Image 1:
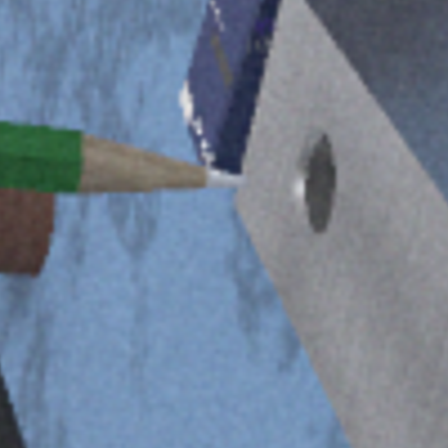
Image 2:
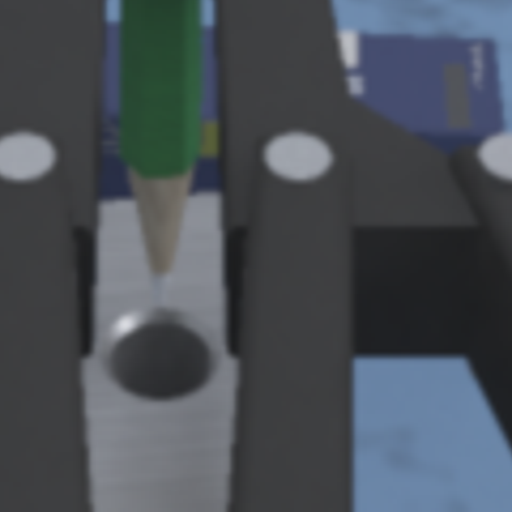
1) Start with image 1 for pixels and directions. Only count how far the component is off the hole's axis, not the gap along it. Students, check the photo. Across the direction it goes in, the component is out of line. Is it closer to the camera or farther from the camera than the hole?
Closer
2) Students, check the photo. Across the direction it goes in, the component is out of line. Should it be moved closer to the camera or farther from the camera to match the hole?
Farther
